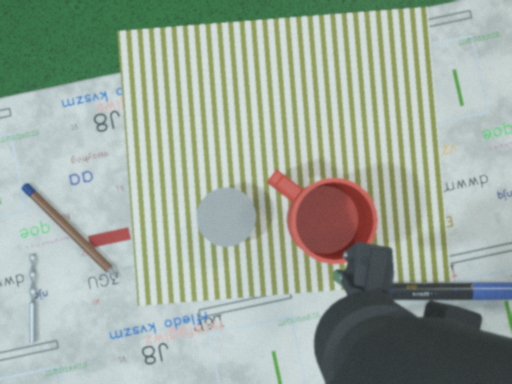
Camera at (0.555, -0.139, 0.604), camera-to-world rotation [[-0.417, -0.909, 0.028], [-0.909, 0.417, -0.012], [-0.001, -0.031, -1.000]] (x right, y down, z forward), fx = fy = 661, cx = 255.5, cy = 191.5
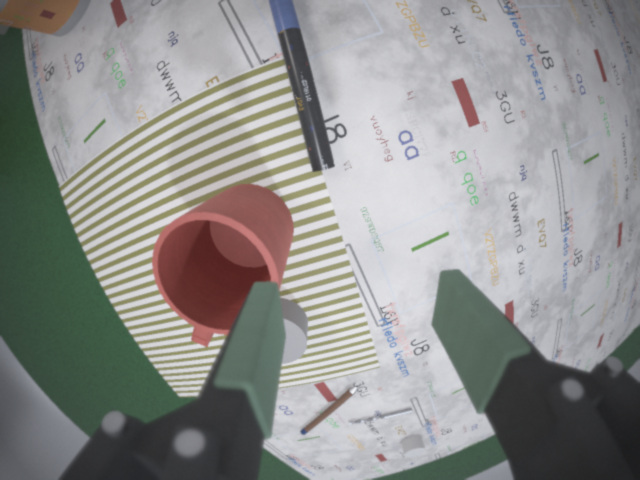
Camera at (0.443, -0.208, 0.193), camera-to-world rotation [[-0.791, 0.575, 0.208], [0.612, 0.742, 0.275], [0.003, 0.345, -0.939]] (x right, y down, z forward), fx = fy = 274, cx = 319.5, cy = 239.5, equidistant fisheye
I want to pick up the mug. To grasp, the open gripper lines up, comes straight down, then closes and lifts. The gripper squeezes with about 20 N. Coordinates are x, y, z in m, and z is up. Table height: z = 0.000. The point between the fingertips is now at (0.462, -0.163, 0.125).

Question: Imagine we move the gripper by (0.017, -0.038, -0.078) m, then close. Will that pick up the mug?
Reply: No

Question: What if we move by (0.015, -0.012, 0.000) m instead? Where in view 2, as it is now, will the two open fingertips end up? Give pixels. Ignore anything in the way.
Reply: (223, 307) and (377, 301)

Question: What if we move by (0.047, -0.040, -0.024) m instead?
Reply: (150, 264) and (253, 260)
